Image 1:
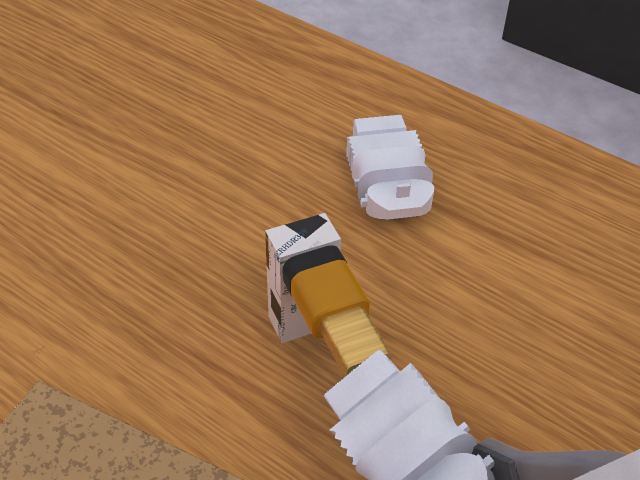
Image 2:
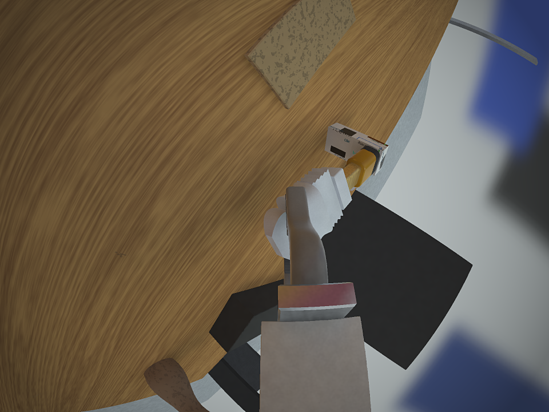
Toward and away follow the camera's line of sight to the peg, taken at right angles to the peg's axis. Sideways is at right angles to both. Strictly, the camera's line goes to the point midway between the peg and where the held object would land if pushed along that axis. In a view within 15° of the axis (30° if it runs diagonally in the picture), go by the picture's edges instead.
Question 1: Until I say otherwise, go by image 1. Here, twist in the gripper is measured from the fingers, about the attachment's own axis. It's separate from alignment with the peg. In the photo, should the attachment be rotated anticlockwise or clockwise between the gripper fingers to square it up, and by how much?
It should be rotated 27° clockwise between the fingers.
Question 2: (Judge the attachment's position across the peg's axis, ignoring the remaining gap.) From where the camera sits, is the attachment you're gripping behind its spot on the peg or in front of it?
In front
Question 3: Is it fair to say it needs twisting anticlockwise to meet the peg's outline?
No
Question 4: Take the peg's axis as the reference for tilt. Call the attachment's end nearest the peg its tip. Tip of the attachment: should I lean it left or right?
Right.
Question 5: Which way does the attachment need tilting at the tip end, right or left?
Right
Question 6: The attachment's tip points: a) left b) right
a
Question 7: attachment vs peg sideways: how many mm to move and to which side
4.4 mm, right
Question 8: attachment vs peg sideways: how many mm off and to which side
4.4 mm, left
